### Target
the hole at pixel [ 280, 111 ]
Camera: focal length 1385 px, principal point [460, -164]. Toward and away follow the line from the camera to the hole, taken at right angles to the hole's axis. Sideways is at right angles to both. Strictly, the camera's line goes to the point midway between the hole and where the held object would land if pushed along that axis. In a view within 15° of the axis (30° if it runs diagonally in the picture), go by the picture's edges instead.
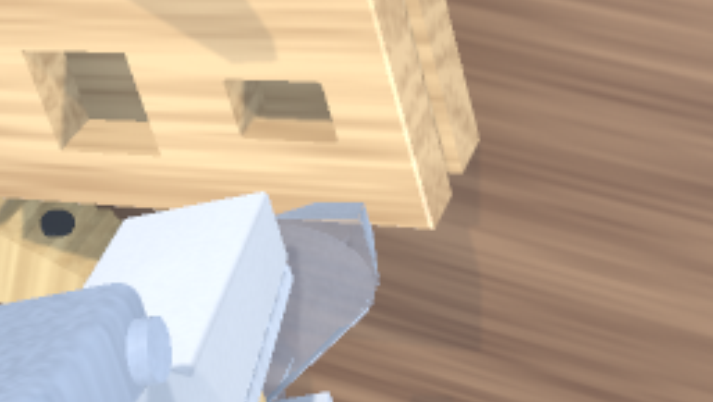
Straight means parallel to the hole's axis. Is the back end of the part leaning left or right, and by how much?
Left, 4°
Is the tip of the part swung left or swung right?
It's swung right.
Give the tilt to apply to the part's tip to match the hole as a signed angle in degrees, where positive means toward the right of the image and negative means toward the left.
-4°
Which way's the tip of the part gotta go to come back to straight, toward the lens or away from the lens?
Toward
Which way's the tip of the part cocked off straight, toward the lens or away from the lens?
Away
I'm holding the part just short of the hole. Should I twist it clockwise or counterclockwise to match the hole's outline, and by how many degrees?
Clockwise, 5 degrees.
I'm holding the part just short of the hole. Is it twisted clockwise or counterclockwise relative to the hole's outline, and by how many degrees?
Counterclockwise, 5 degrees.
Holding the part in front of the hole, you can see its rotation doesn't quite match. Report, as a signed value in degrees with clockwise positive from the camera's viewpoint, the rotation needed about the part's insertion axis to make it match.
+5 degrees
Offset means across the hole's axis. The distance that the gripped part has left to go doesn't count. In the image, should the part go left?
Yes
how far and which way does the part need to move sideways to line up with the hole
14 mm left
